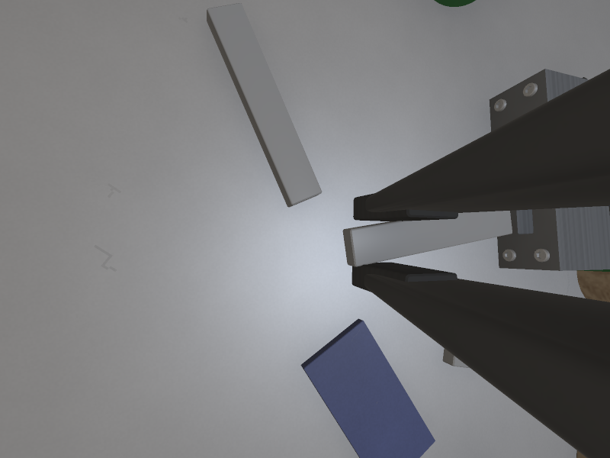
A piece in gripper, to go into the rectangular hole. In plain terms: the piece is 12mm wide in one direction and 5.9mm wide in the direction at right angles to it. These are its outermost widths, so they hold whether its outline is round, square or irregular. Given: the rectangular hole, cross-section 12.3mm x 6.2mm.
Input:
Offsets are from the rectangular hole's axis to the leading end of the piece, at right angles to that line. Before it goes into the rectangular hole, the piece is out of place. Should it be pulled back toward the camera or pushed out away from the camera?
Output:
Pulled back
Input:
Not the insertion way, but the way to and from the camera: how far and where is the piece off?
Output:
0.8 mm too far from the camera
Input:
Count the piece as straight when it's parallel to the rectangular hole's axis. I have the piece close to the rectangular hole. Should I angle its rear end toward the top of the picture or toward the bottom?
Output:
Top
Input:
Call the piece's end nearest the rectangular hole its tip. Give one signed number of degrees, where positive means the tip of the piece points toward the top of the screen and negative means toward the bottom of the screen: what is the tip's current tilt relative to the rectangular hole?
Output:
10
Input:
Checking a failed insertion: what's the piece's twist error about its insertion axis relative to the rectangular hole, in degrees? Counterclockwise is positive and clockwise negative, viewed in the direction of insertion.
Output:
-5°
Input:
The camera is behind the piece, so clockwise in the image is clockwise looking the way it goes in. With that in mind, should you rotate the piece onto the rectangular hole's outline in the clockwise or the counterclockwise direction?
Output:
Rotate it in the counterclockwise direction.
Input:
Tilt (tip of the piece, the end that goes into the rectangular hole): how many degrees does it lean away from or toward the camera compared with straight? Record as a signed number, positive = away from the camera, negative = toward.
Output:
2°
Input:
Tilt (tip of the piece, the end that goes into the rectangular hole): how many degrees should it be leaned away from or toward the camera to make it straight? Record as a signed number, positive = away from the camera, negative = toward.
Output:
-2°
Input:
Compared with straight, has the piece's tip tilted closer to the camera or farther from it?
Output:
Farther from the camera.
